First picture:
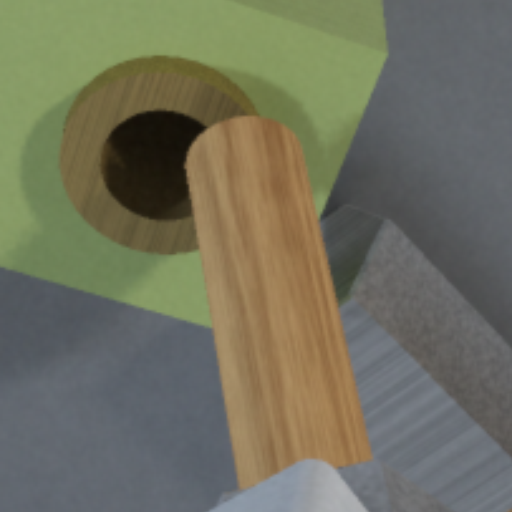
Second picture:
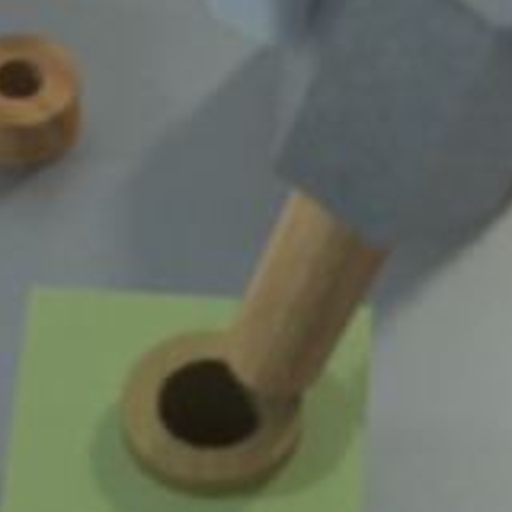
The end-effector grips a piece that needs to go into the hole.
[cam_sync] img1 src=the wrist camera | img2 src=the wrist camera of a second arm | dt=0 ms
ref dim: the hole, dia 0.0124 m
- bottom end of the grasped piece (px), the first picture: [244, 161]
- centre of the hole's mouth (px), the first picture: [163, 166]
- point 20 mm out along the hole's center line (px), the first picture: [152, 272]
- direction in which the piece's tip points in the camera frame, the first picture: [-0.19, -0.74, 0.64]
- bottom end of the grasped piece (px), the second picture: [276, 349]
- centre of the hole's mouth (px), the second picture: [211, 403]
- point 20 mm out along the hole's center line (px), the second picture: [211, 294]
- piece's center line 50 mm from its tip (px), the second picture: [393, 122]
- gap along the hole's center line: 3.8 mm
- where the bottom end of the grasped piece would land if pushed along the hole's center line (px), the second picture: [275, 369]
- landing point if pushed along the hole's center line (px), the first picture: [245, 143]

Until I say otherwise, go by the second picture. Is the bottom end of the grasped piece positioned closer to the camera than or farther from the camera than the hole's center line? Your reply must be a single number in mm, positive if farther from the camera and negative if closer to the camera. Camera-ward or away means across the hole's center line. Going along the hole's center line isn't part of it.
4.8

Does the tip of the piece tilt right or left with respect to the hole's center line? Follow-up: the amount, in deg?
left, 11°

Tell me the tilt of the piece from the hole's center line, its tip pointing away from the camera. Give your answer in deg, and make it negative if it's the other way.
10

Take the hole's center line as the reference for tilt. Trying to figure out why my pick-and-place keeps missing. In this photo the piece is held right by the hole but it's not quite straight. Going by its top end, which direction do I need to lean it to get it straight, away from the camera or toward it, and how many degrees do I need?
Away from the camera, 10°

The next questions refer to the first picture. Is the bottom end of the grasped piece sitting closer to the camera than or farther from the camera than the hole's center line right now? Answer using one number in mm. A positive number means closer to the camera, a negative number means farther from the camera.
3.3

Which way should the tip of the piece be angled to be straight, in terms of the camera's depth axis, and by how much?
Away from the camera, 12°

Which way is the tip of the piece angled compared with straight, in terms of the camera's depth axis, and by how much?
Toward the camera, 12°
